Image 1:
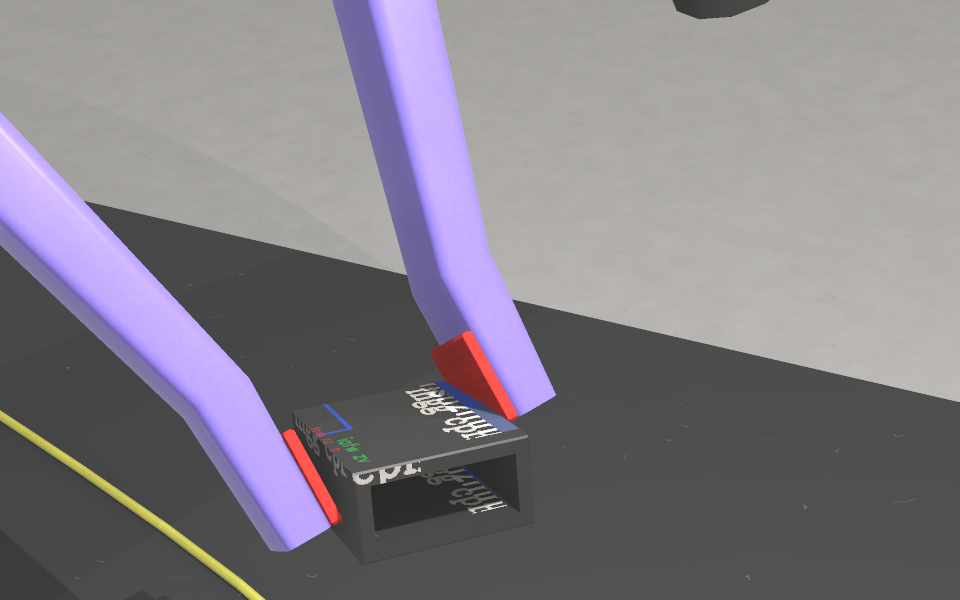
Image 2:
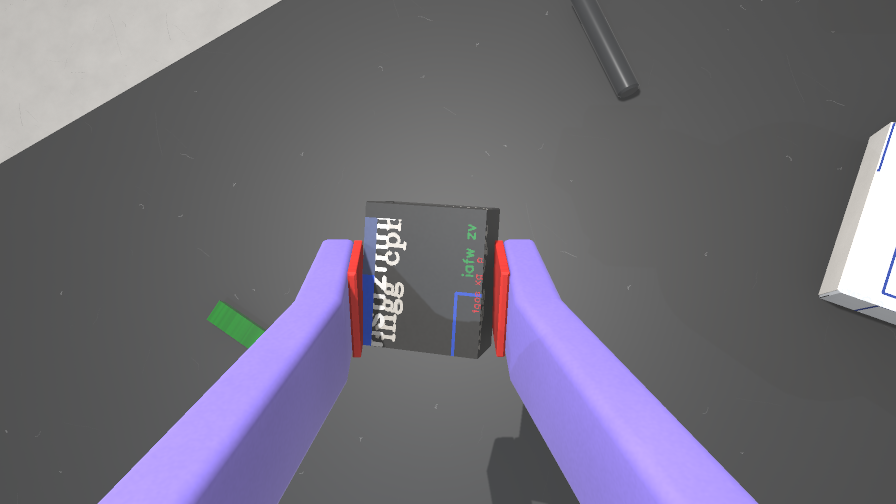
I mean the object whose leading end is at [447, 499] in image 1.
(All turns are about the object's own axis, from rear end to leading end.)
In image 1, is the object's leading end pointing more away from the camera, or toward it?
Toward
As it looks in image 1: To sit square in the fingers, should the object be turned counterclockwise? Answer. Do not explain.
Yes
